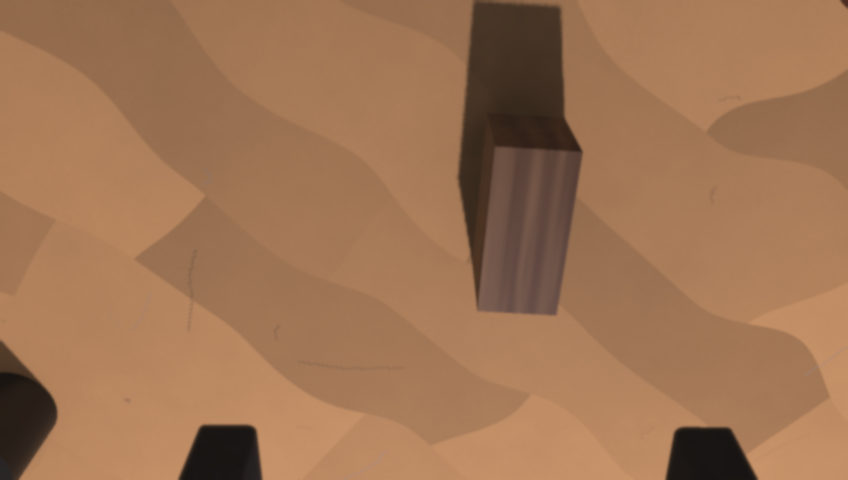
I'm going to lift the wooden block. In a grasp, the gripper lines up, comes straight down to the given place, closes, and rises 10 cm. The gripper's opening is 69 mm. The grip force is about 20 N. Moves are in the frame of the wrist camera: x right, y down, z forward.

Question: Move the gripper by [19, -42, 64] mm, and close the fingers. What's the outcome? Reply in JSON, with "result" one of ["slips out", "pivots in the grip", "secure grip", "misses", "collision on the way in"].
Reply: {"result": "secure grip"}

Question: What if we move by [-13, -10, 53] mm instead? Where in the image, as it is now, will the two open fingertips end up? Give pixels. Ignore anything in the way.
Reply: [256, 347] and [543, 348]

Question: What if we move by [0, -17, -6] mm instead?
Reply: [254, 353] and [677, 354]

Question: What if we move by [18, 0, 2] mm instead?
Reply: [369, 445] and [768, 447]
